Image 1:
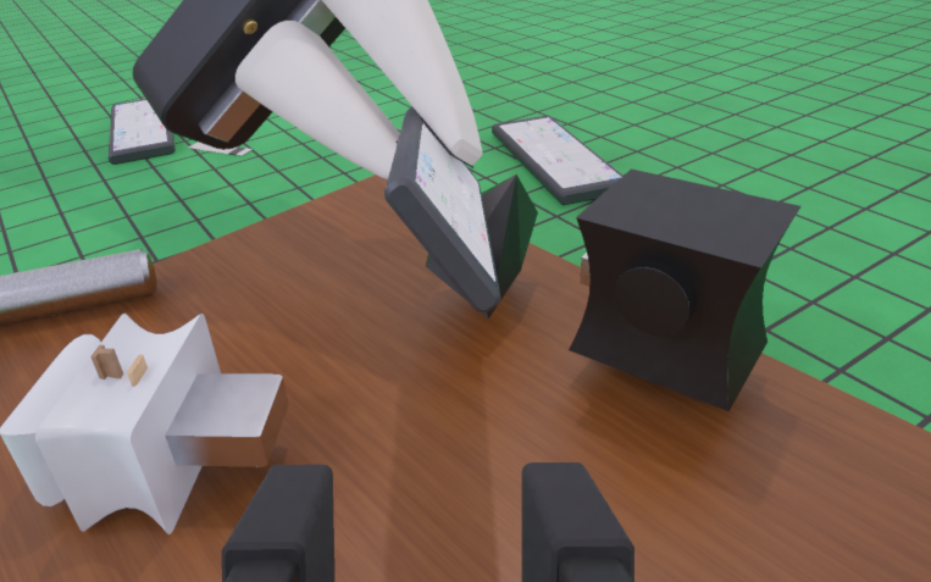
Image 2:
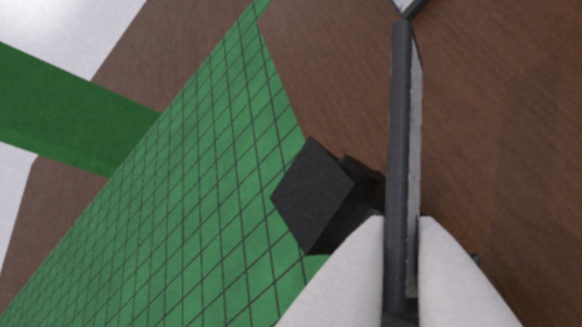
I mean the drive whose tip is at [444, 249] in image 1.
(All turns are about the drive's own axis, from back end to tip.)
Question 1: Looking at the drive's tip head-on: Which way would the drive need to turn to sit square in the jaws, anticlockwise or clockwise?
Anticlockwise
